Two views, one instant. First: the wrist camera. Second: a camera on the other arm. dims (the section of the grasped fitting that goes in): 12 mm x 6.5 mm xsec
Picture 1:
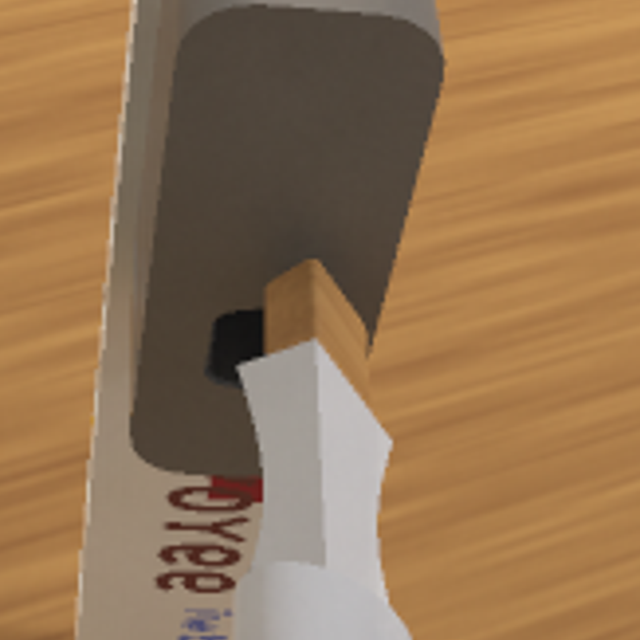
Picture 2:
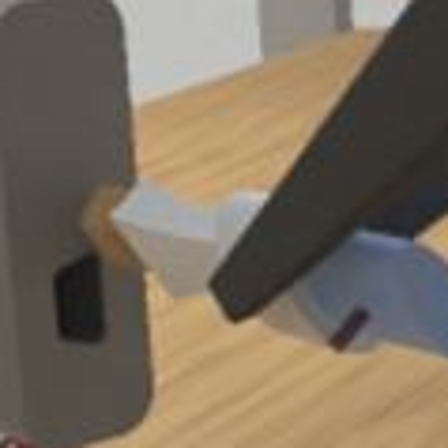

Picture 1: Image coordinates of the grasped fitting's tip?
[312, 302]
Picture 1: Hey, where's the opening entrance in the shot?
[251, 350]
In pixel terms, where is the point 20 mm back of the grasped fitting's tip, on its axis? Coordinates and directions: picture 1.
[319, 467]
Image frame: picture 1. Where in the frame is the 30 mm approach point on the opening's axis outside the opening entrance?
[259, 601]
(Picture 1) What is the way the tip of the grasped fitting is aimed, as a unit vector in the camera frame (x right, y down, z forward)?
[0.00, -0.82, 0.57]
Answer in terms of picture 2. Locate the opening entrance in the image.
[79, 302]
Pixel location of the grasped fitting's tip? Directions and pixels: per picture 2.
[108, 227]
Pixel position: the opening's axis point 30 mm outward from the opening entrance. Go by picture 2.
[206, 340]
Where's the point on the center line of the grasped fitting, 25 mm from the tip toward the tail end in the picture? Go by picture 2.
[212, 251]
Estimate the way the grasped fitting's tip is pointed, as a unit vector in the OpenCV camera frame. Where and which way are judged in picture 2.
[-0.48, -0.10, 0.87]
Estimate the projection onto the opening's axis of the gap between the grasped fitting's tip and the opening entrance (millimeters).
2.4
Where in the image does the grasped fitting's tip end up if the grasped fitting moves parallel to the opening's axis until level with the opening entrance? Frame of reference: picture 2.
[98, 225]
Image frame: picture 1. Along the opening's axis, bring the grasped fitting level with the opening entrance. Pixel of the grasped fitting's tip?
[311, 283]
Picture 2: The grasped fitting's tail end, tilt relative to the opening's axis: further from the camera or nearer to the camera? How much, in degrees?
1° nearer
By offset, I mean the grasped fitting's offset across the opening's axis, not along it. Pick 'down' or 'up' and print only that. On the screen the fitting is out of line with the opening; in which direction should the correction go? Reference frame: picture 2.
down
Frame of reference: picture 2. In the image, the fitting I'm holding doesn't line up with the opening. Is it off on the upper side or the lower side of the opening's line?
upper
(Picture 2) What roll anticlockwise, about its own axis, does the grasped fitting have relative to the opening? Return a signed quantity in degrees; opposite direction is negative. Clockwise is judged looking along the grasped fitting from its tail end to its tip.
34
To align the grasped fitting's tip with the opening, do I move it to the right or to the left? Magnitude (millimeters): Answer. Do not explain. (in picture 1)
6.2 mm left
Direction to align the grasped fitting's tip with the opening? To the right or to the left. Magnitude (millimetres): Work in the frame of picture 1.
6.2 mm left
